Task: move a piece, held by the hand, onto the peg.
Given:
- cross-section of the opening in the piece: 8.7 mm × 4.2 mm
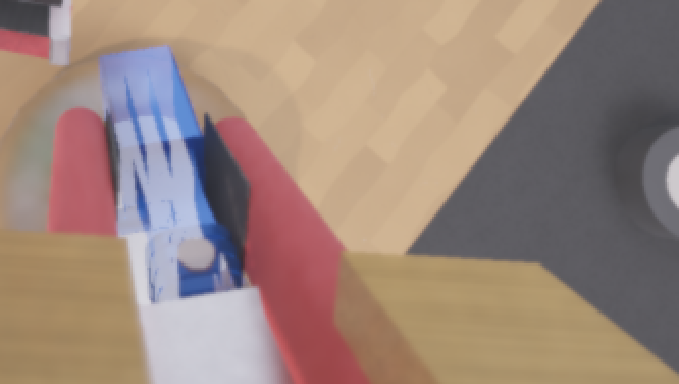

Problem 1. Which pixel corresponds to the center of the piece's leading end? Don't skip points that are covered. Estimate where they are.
[137, 87]
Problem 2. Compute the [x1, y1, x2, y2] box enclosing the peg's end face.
[52, 39, 67, 65]
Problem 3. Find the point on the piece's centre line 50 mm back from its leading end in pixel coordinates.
[203, 316]
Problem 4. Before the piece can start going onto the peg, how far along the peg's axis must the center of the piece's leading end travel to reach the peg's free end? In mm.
2.6 mm
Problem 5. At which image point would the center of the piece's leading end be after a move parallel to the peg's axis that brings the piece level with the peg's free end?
[136, 76]
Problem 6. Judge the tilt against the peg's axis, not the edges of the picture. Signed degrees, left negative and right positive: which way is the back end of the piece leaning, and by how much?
+7°
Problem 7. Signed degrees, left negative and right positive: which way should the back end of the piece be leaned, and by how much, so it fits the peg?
-7°
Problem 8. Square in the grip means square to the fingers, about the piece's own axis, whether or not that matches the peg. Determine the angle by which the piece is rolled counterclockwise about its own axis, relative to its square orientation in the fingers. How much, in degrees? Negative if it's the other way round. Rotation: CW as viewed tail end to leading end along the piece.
9
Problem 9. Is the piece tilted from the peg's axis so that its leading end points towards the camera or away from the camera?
away
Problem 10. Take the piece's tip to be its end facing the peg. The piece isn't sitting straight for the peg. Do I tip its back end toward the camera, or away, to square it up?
Away
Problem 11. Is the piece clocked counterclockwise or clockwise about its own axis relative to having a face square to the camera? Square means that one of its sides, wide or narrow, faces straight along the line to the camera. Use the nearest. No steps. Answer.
clockwise
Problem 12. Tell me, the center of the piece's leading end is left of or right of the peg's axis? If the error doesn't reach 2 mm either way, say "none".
right
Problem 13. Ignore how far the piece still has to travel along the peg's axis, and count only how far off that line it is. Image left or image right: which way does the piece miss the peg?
Image right
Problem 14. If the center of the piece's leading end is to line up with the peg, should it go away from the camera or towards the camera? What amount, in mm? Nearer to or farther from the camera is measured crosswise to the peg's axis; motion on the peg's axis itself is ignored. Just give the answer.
towards, 7.5 mm
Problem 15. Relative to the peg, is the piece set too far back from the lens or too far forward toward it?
Too far back from the lens, 7.5 mm.
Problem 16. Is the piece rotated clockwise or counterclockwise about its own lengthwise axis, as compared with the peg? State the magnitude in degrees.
counterclockwise, 8 deg
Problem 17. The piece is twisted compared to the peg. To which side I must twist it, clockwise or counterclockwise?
Clockwise
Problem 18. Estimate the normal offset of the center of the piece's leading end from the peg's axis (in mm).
16.4 mm
